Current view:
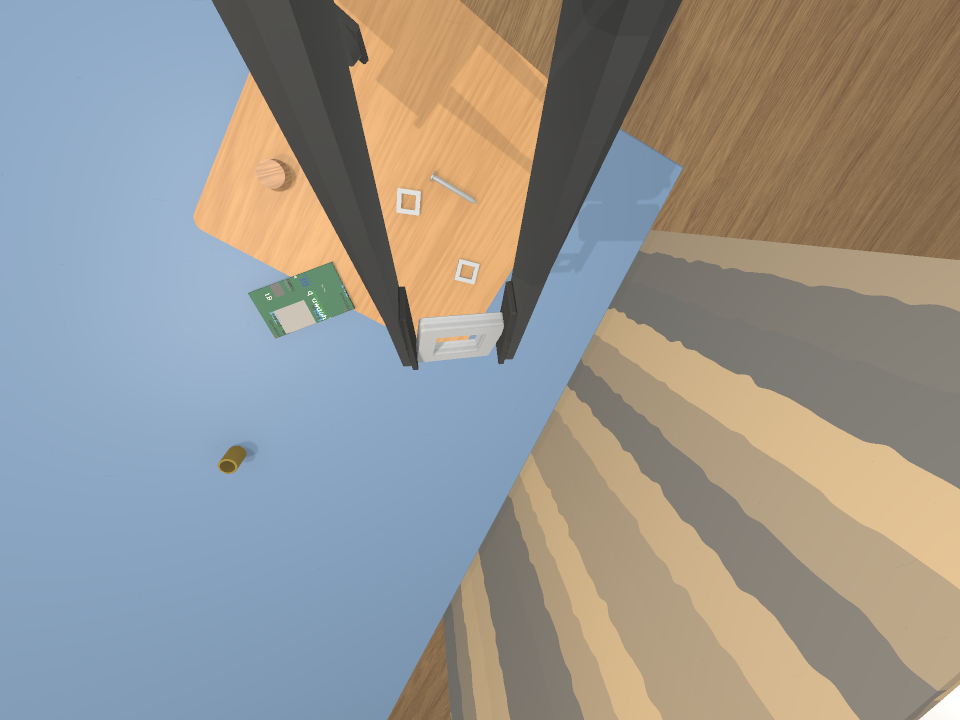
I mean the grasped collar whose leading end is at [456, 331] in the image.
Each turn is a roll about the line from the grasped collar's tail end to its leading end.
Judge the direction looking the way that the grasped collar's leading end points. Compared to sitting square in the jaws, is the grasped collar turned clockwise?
yes
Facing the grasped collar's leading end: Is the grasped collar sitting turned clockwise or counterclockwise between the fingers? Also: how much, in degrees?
counterclockwise, 8°
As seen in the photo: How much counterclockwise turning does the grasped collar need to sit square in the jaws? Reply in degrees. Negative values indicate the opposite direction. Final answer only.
8
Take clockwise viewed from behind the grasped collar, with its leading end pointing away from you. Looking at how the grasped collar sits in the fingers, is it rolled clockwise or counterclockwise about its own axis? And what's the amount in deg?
clockwise, 8°
